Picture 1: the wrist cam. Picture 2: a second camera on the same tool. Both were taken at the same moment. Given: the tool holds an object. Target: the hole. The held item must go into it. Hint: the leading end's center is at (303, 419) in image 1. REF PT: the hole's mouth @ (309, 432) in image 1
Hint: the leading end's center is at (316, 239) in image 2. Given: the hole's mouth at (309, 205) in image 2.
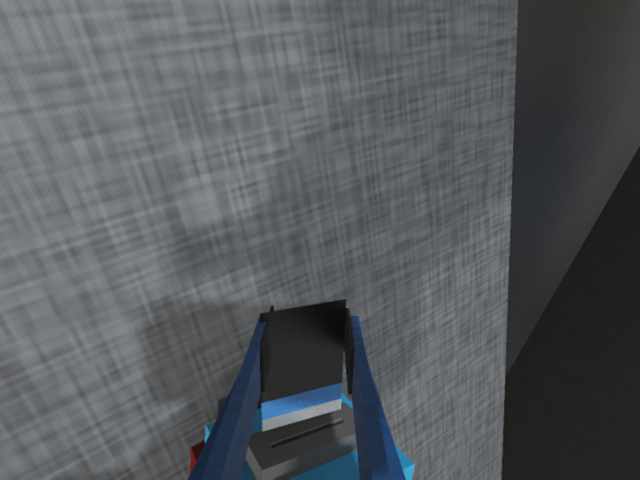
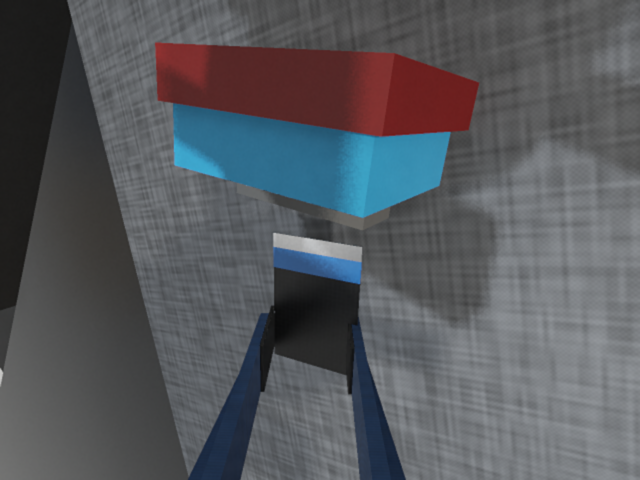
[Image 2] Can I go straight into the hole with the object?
No. Swing the object's back end 4° left and 3° to the far side, pivoting on its leading end. Twist it 9° counterclockwise, as seen from its back end. Move the object 2.6 mm left and 4.2 mm to the far side. Then push it straight in.
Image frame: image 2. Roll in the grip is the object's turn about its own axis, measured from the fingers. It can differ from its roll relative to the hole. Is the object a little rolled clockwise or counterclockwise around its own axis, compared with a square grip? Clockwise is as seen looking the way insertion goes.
counterclockwise
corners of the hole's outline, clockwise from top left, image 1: (270, 444), (341, 418), (344, 421), (272, 447)
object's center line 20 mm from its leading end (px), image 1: (304, 363)
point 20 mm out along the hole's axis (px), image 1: (315, 377)
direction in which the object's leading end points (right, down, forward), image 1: [-0.03, 0.95, 0.30]
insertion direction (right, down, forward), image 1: [-0.10, 0.96, 0.24]
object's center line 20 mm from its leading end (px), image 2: (314, 308)
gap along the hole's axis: 7.9 mm
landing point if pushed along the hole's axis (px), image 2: (319, 210)
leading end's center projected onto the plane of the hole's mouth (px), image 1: (300, 441)
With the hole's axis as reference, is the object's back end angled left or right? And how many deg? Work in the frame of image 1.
4° left
